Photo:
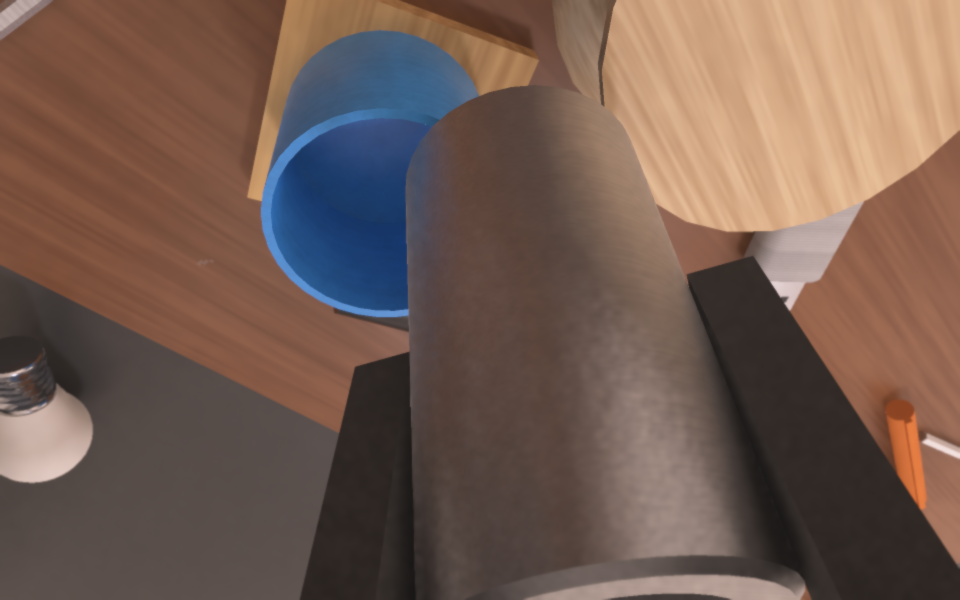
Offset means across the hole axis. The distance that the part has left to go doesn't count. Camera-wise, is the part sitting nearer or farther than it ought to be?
nearer
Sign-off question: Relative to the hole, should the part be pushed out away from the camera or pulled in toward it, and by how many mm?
Out away from the camera, 5.1 mm
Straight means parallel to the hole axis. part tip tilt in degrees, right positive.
3
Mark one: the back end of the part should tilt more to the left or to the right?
right
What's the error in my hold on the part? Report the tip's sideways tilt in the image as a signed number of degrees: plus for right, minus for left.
3°
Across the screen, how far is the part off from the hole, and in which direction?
18.8 mm to the right
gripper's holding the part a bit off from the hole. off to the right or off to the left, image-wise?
to the right
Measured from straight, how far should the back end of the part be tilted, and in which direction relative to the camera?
9°, toward the camera
